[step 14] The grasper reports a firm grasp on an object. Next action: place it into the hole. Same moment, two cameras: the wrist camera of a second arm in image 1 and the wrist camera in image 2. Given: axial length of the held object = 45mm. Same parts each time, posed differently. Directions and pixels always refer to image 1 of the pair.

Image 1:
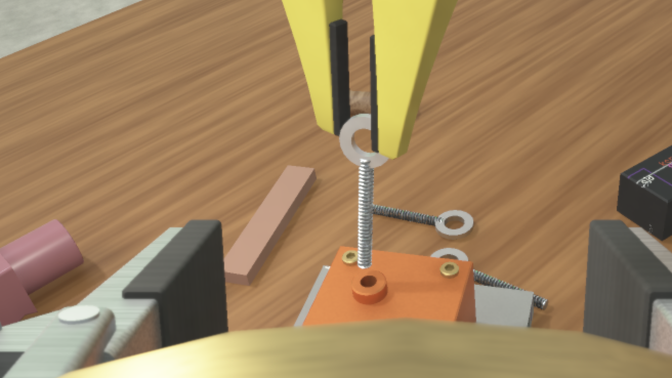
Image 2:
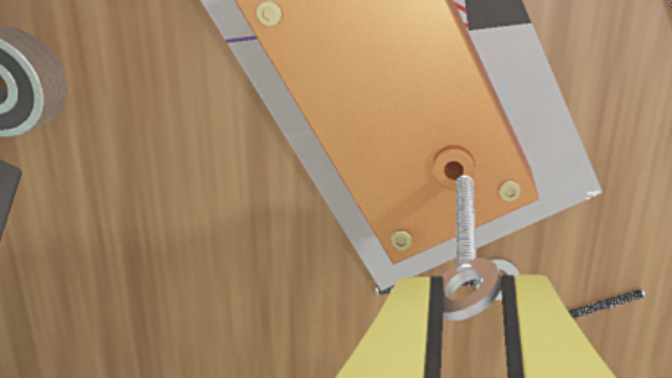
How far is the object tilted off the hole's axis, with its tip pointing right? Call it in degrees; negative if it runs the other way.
-9

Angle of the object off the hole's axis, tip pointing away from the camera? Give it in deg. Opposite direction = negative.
-9

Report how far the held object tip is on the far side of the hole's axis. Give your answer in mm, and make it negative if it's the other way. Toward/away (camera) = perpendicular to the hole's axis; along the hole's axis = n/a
3.1

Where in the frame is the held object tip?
[364, 265]

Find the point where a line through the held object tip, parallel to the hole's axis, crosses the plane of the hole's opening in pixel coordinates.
[366, 273]

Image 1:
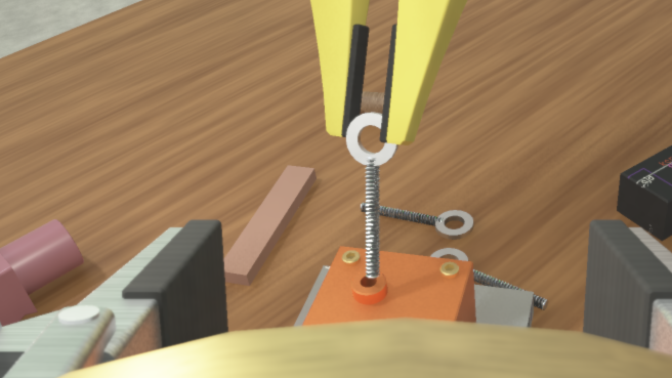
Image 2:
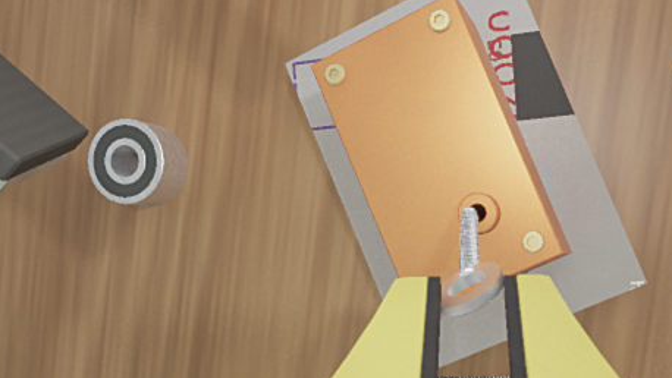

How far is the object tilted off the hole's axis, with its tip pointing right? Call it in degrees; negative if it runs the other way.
-9

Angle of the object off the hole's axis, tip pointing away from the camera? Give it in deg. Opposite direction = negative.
-26

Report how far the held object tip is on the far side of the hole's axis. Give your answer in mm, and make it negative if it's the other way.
-0.7

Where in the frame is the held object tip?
[372, 276]

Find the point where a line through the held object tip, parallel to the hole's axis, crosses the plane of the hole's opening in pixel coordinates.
[373, 282]

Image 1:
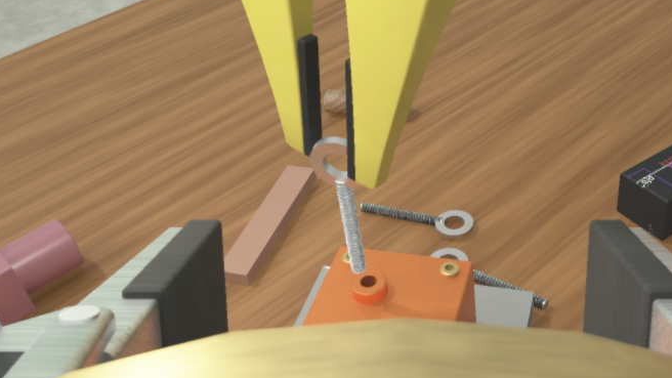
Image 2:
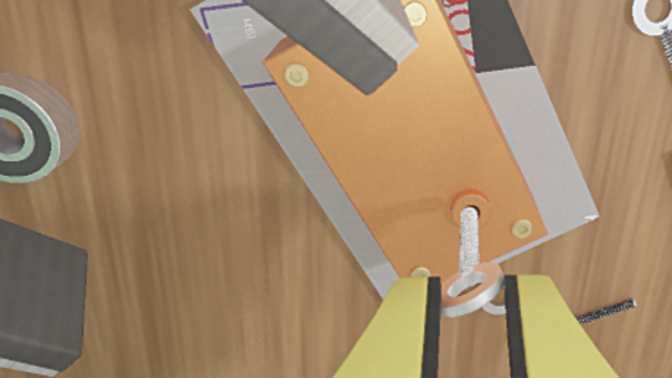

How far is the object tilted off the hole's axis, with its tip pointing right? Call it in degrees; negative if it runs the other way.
0

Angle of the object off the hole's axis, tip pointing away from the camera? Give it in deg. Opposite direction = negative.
5

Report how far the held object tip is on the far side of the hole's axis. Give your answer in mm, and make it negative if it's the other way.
-3.1

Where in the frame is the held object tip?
[359, 268]

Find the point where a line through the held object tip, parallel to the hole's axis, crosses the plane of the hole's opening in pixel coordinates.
[363, 290]

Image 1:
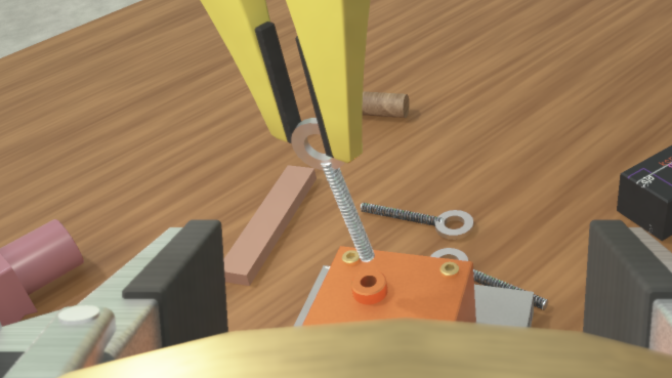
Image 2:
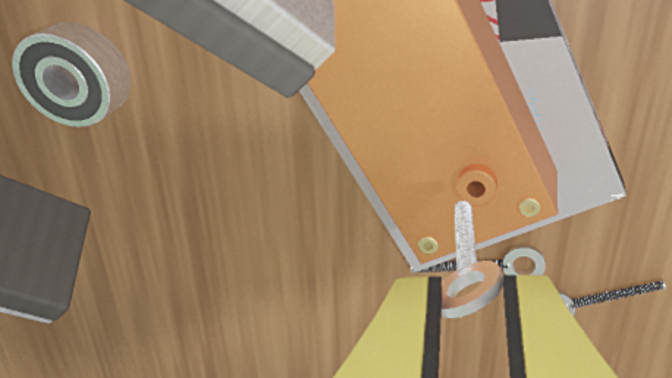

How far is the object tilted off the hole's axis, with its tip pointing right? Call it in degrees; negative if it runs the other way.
10

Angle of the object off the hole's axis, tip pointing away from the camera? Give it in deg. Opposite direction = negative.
-2

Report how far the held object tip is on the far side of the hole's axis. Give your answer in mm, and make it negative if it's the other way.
-1.9

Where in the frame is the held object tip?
[368, 257]

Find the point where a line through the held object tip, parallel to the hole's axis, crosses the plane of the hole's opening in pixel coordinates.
[372, 285]

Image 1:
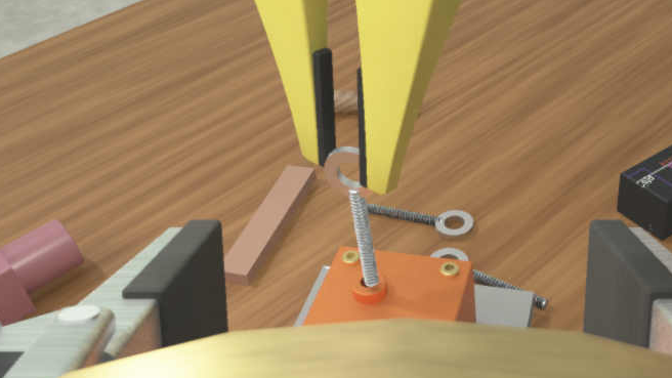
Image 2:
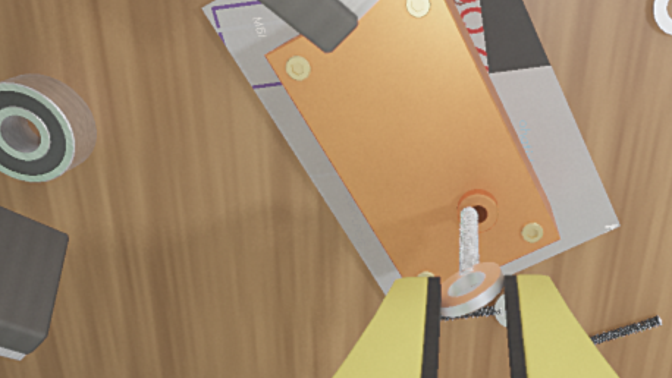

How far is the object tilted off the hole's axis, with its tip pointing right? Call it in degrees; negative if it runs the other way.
0

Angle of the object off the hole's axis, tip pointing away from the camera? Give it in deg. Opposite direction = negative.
0

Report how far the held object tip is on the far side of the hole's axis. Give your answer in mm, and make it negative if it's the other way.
-2.0

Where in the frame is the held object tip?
[372, 282]

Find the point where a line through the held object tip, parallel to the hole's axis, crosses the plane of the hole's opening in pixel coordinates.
[372, 285]

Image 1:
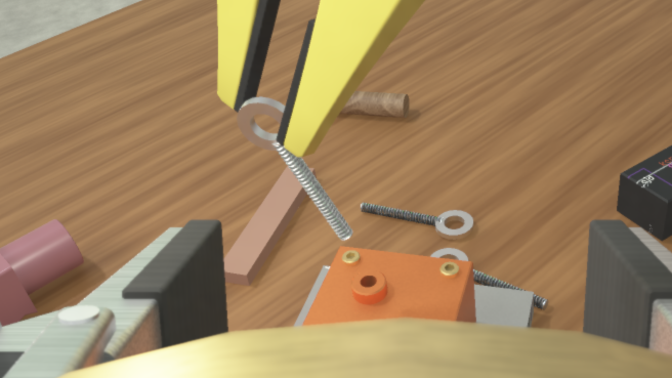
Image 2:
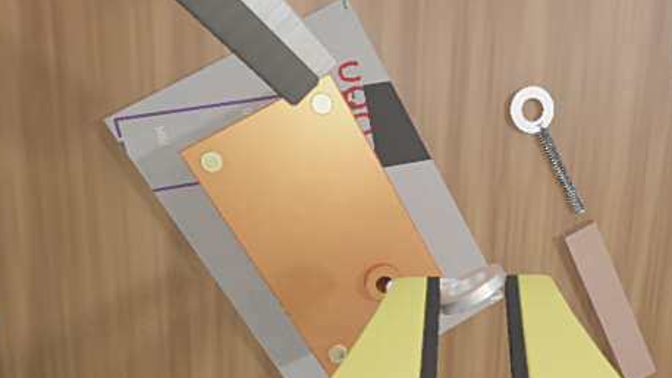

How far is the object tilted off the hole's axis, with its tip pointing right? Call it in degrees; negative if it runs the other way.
20

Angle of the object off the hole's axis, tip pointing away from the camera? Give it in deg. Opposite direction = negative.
-4

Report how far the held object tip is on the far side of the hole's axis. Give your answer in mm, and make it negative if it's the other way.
-2.8

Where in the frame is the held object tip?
[346, 235]

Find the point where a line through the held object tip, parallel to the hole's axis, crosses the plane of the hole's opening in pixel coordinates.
[357, 290]
